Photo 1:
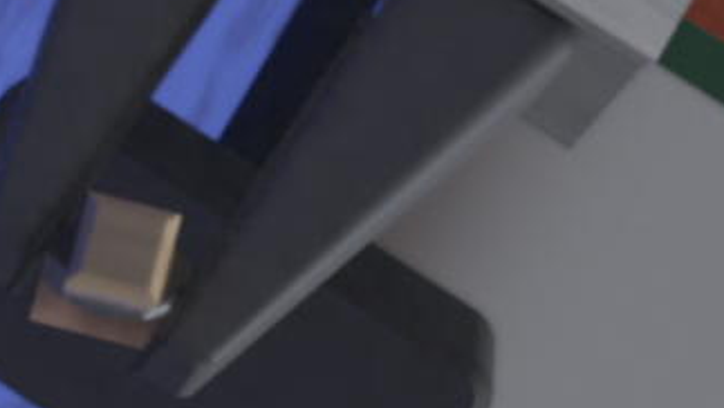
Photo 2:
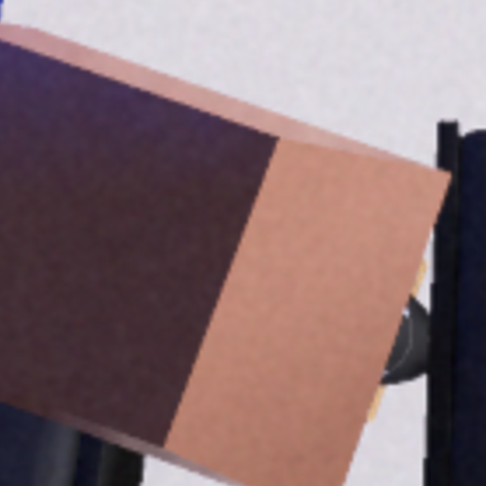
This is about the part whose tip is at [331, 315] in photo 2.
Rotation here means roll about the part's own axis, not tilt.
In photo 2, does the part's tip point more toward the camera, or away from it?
away
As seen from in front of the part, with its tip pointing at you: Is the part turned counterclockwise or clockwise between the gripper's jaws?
counterclockwise
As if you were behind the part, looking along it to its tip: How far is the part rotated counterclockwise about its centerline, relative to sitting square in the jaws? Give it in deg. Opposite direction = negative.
-19
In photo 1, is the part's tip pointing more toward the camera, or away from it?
toward
